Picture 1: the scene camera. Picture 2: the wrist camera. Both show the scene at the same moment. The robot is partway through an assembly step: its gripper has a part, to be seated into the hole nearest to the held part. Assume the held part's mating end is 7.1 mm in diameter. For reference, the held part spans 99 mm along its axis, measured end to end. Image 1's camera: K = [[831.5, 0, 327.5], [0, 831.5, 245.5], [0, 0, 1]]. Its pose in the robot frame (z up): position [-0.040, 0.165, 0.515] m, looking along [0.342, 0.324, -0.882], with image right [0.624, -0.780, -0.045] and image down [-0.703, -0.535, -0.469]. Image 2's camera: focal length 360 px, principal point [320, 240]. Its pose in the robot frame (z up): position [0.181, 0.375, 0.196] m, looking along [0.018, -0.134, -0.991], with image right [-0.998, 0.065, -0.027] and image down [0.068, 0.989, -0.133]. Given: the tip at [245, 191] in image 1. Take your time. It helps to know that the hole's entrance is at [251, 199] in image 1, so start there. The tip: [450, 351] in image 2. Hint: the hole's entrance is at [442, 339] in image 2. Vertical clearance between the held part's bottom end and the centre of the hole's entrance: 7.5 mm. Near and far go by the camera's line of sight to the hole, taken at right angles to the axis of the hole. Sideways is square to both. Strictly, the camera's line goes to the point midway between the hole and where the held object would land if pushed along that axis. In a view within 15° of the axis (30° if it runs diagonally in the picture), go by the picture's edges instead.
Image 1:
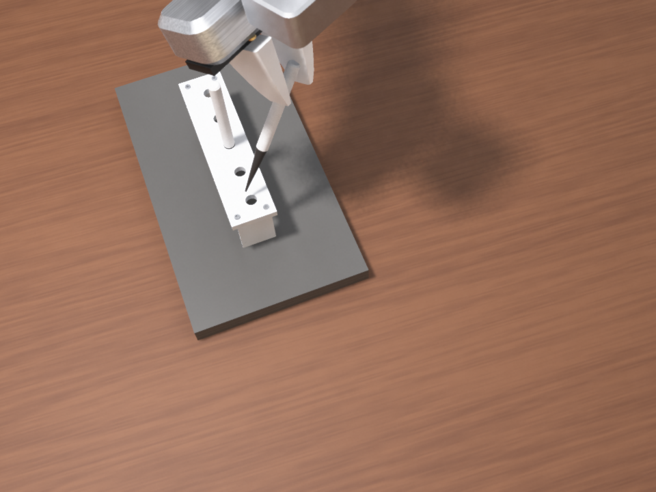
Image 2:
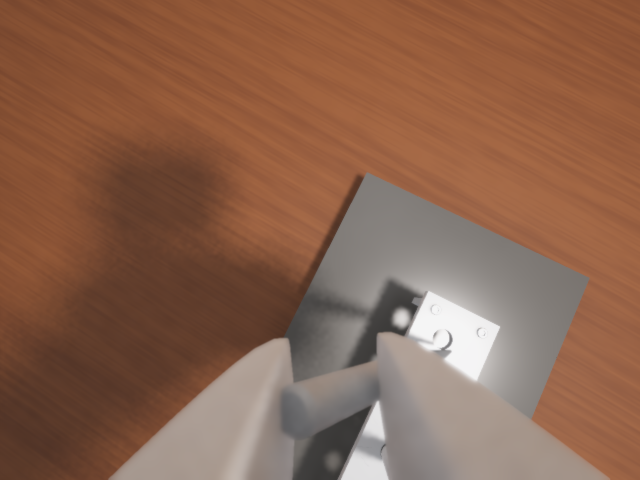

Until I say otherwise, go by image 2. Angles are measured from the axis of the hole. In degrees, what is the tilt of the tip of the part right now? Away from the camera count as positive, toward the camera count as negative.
+30°

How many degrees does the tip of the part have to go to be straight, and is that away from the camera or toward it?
30°, toward the camera

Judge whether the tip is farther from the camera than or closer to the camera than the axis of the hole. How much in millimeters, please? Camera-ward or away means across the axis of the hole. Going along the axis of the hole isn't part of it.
farther, 1.7 mm

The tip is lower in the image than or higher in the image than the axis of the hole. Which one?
lower

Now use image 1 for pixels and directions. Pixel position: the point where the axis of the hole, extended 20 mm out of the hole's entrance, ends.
[247, 183]

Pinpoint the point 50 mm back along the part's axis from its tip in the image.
[269, 130]

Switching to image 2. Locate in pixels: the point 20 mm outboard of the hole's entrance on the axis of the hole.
[460, 347]

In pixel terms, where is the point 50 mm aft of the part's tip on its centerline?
[404, 369]

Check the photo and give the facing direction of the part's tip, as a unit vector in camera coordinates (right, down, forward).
[0.54, 0.16, 0.83]

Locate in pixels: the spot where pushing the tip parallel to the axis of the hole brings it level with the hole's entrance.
[443, 348]

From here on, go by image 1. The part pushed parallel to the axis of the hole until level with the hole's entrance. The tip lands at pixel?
[247, 197]
